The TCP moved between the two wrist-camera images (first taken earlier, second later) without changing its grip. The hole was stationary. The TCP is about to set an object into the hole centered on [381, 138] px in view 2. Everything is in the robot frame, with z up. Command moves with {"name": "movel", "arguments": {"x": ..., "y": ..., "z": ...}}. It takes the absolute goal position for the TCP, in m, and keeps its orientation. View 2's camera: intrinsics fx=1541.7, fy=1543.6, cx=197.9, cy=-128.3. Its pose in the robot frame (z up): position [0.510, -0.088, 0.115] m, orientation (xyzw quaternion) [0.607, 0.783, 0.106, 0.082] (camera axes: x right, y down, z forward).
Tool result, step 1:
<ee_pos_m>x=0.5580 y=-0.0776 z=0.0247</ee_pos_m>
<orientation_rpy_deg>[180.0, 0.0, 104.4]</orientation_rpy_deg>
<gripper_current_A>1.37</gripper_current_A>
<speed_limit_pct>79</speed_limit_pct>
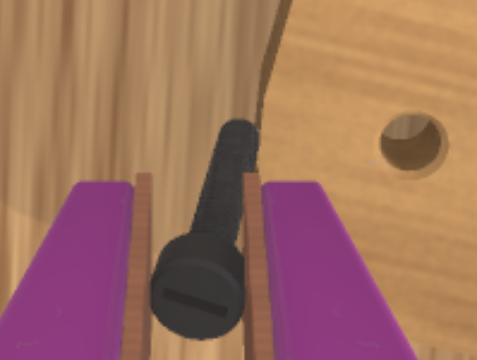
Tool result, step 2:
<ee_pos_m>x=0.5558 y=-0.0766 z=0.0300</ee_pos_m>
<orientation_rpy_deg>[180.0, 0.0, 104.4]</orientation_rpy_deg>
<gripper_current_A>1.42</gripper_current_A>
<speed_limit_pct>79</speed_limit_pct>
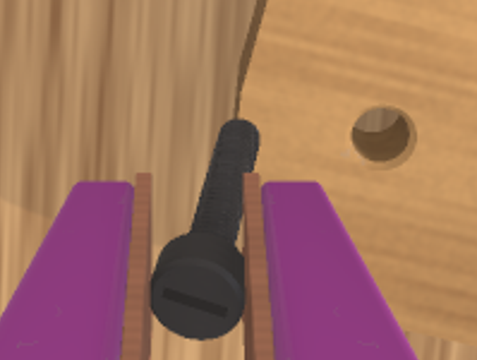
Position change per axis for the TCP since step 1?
x=-0.0022 y=0.0010 z=0.0053
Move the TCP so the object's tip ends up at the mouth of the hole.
{"name": "movel", "arguments": {"x": 0.5559, "y": -0.0657, "z": 0.0244}}
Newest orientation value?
[180.0, 0.0, 104.4]
